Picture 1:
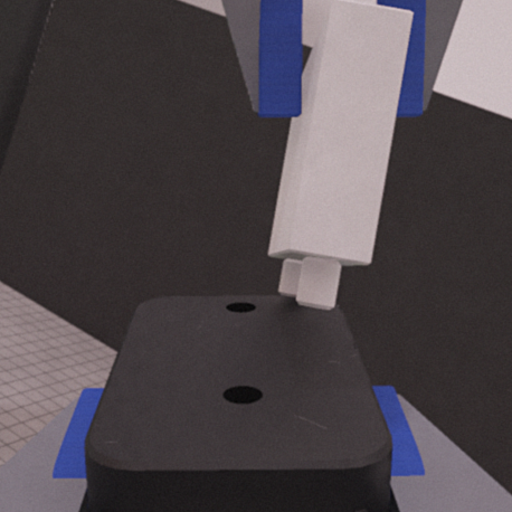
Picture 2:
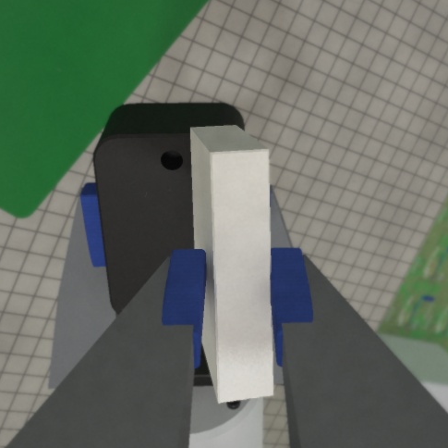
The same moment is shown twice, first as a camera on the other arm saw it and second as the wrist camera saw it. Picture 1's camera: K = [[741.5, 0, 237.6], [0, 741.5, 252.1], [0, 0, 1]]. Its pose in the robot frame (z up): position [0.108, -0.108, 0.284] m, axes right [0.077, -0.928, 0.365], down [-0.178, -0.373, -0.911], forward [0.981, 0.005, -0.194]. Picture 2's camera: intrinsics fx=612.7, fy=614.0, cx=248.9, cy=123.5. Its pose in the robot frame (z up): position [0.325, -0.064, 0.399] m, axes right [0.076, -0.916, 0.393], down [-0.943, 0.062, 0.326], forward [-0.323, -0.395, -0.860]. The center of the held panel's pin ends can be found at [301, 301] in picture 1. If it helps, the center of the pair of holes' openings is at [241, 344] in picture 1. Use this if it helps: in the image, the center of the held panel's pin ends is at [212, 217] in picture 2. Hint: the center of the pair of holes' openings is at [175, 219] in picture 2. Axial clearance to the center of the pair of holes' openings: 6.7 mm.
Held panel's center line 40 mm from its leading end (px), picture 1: [338, 90]
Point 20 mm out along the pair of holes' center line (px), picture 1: [241, 239]
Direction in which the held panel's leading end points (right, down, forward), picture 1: [-0.17, 0.98, -0.02]
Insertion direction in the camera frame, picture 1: [0.01, 0.96, 0.28]
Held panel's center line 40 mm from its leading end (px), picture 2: [237, 267]
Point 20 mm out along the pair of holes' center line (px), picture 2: [169, 260]
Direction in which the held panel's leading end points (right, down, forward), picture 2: [-0.20, -0.13, 0.97]
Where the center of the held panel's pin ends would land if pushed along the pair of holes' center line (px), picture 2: [212, 205]
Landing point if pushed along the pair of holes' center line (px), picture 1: [301, 334]
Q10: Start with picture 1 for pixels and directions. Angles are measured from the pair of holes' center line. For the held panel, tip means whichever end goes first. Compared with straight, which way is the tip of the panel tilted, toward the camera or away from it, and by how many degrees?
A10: Toward the camera, 18°
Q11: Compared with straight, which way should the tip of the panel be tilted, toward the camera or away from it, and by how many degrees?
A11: Away from the camera, 18°
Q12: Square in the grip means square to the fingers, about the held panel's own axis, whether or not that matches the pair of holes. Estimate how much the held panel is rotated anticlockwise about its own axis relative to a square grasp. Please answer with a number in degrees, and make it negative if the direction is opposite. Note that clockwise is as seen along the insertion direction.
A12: 1
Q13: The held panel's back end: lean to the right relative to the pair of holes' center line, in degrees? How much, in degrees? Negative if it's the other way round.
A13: 9
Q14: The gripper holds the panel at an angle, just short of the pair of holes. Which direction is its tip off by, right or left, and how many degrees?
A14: Left, 9 degrees
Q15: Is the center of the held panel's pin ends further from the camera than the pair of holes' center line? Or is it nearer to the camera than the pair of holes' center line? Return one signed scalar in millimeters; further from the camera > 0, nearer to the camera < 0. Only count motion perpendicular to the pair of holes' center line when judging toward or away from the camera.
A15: 5.2
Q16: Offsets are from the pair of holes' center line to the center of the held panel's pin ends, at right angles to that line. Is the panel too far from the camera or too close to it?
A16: Too far from the camera, by 5.2 mm.
